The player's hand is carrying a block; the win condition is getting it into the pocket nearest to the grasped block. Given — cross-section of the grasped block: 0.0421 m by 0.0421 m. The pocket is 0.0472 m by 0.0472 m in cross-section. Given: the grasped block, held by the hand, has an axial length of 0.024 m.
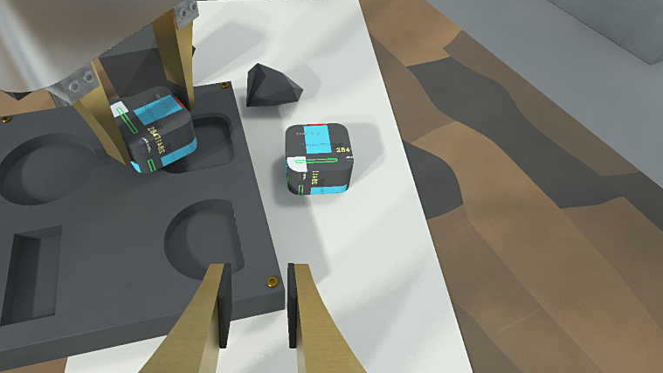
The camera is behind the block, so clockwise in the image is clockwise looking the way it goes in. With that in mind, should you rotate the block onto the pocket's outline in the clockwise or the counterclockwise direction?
Rotate it in the clockwise direction.
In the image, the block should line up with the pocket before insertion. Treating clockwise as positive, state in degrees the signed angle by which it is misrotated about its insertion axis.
-22°
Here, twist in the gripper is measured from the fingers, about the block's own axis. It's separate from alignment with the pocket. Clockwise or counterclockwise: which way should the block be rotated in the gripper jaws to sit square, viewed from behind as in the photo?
Counterclockwise
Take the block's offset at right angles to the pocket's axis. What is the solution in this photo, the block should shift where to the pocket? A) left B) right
B
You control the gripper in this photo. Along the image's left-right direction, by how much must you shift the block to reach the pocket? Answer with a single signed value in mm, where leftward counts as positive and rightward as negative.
-24 mm
